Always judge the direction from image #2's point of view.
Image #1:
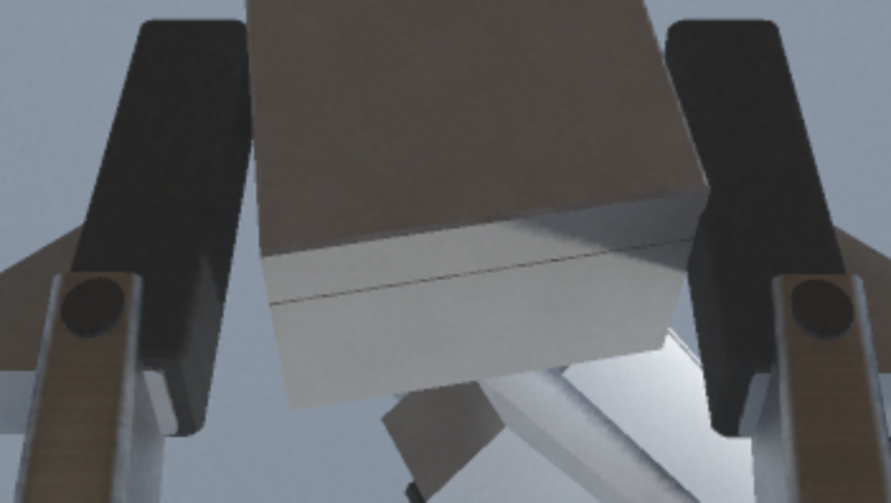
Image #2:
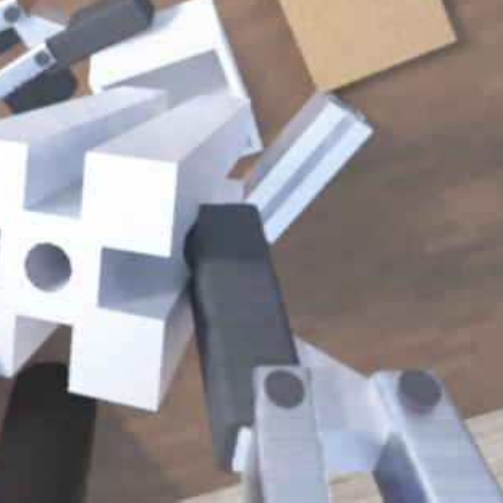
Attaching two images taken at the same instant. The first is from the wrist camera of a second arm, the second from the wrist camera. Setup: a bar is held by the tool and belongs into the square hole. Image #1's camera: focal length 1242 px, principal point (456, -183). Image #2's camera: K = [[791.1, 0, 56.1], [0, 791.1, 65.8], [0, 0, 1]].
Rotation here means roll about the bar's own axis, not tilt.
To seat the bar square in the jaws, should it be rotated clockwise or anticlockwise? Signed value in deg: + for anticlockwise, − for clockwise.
5

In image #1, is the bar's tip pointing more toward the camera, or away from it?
Toward

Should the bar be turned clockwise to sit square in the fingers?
No
